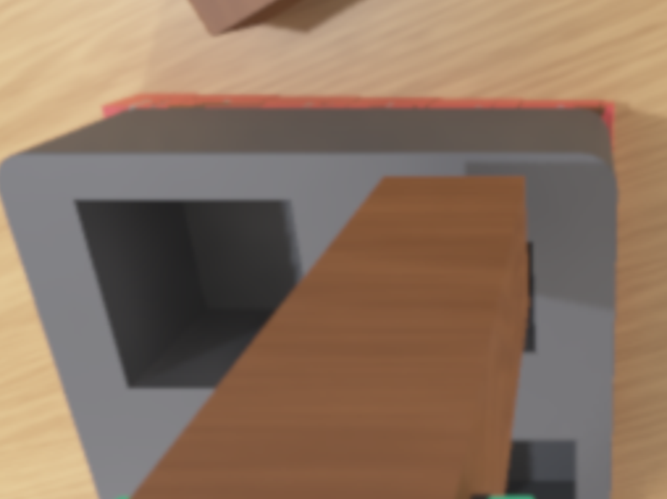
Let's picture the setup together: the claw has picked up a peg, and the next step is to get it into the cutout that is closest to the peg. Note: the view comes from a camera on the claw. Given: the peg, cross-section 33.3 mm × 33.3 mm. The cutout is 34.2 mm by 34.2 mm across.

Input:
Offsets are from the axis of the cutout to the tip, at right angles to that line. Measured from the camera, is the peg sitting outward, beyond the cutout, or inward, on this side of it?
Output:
Inward

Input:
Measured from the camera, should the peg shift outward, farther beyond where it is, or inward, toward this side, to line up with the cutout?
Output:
Outward

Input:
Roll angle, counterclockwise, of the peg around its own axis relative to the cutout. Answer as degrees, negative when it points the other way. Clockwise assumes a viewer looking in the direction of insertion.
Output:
0
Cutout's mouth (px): [473, 299]
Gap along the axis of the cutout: 21.9 mm
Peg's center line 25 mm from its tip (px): [445, 279]
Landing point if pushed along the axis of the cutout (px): [469, 214]

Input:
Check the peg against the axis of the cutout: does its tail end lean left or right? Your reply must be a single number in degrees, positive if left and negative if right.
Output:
0
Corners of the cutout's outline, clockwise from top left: [407, 241], [532, 241], [535, 353], [418, 353]
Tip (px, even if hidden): [459, 241]
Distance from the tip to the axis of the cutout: 24.8 mm
